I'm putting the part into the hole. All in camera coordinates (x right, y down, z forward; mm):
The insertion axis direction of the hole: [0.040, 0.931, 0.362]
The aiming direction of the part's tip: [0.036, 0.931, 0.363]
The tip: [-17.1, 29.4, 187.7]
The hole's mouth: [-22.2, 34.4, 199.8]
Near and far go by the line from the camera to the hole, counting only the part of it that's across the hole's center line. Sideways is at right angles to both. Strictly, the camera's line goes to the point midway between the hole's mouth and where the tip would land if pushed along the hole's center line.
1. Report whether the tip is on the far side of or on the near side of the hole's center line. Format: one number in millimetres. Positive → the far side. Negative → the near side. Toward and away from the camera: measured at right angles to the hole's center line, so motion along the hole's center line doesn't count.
-10
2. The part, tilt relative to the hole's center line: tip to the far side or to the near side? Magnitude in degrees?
0 deg
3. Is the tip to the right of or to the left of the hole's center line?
right
